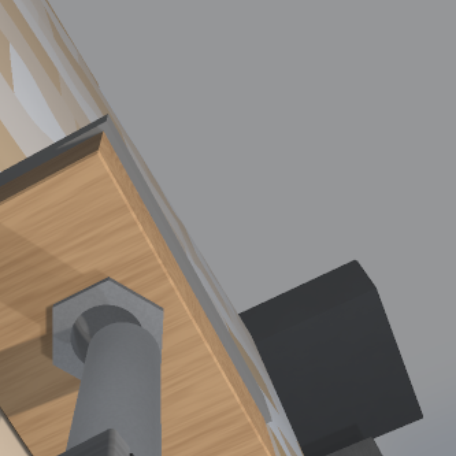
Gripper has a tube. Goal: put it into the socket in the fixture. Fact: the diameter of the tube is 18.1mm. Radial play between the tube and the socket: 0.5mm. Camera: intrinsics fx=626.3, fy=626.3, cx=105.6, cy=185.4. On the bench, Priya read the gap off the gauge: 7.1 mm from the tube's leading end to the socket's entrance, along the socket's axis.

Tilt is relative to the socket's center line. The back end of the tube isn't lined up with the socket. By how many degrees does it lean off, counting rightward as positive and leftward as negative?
-2.2°
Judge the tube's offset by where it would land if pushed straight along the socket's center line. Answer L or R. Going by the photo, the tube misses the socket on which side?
R
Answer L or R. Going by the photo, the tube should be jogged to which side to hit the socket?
L
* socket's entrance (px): (107, 338)
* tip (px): (123, 355)
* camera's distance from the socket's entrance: 16.6 cm
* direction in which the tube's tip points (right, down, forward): [0.08, -0.25, 0.97]
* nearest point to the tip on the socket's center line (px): (106, 353)
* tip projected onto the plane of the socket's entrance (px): (124, 341)
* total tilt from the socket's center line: 2.4 degrees
